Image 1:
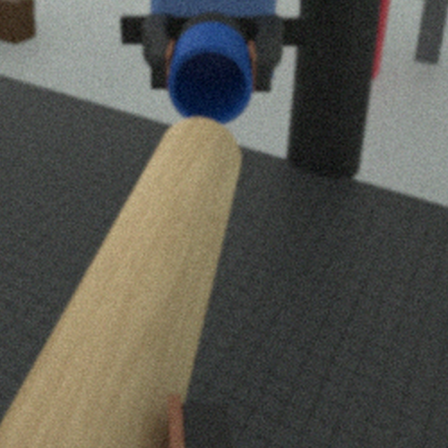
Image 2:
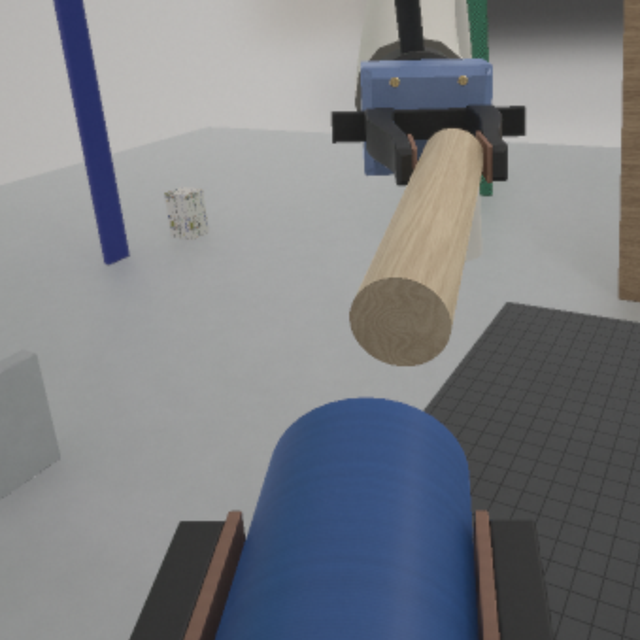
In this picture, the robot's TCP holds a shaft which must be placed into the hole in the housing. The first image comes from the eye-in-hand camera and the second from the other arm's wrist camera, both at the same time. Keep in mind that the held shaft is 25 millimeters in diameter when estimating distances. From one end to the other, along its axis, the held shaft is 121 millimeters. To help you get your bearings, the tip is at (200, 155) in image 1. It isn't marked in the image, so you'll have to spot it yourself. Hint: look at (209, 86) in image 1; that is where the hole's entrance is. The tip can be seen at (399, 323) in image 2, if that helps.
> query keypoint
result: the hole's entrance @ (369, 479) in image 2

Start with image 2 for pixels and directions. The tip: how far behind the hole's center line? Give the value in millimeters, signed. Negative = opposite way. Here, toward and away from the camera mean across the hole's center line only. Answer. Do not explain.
5
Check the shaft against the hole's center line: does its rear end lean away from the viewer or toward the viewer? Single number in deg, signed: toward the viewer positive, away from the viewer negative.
0.9
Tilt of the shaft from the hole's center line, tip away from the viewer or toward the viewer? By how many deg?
away, 0.9°
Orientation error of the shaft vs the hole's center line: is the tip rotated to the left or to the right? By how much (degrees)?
left, 7.5°
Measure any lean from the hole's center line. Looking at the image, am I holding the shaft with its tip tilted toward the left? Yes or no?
Yes
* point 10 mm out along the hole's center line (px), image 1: (209, 95)
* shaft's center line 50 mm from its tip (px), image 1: (165, 243)
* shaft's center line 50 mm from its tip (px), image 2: (429, 232)
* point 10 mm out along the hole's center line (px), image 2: (374, 435)
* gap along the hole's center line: 53 mm
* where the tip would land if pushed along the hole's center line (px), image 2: (383, 502)
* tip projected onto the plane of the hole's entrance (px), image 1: (204, 98)
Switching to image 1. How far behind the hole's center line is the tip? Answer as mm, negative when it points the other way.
5
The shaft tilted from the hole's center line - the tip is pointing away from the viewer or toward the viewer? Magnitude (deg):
toward, 0.3°
